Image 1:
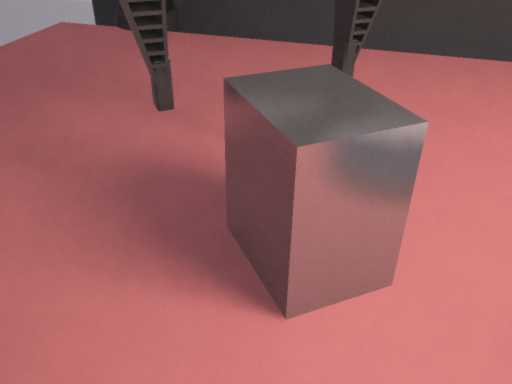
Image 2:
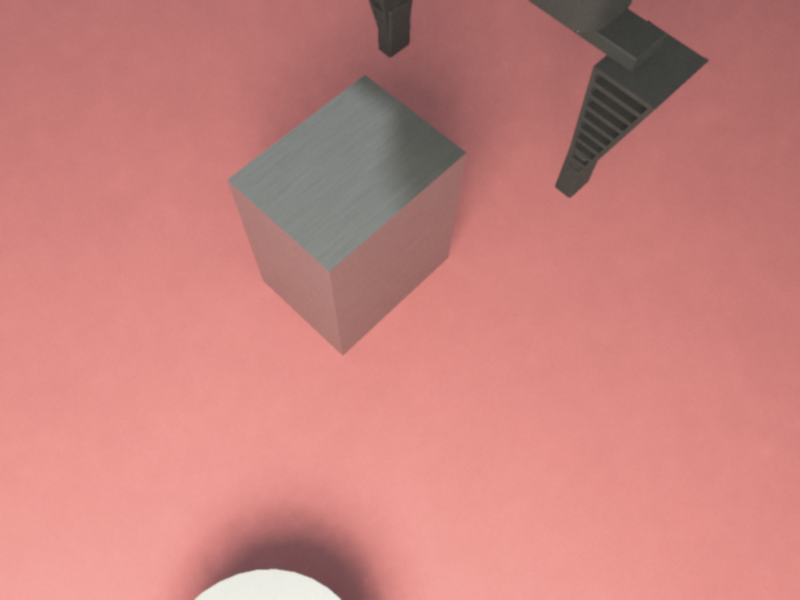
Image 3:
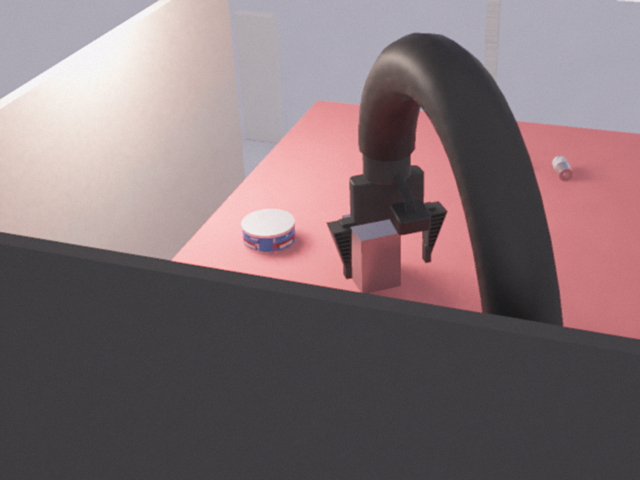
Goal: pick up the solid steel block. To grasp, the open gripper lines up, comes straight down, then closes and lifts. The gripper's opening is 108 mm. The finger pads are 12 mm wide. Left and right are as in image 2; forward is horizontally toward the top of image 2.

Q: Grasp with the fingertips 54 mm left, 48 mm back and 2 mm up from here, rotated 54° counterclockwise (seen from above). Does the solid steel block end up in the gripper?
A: No.
